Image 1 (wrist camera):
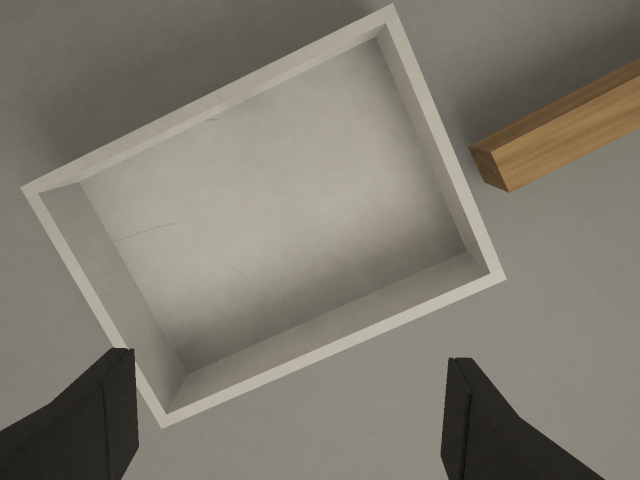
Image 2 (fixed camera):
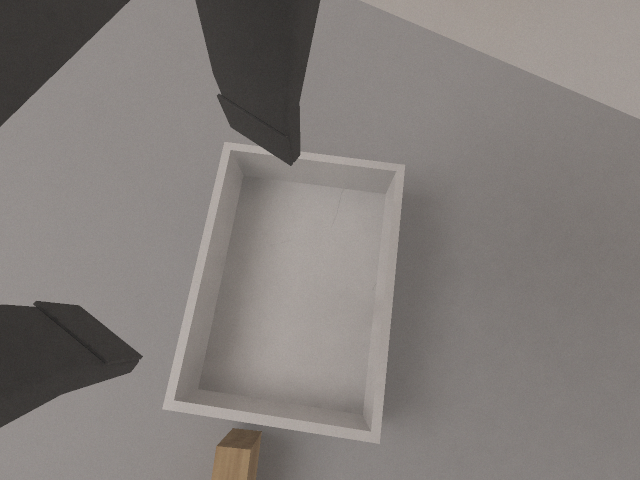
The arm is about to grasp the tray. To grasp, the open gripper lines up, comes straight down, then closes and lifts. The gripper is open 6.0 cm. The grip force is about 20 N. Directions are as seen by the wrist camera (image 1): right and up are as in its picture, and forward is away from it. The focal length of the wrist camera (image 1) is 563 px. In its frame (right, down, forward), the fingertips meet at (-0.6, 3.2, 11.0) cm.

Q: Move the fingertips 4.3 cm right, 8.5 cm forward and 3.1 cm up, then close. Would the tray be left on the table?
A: No.

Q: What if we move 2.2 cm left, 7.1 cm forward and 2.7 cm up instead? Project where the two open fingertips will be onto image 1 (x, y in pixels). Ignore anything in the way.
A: (141, 253) and (327, 259)
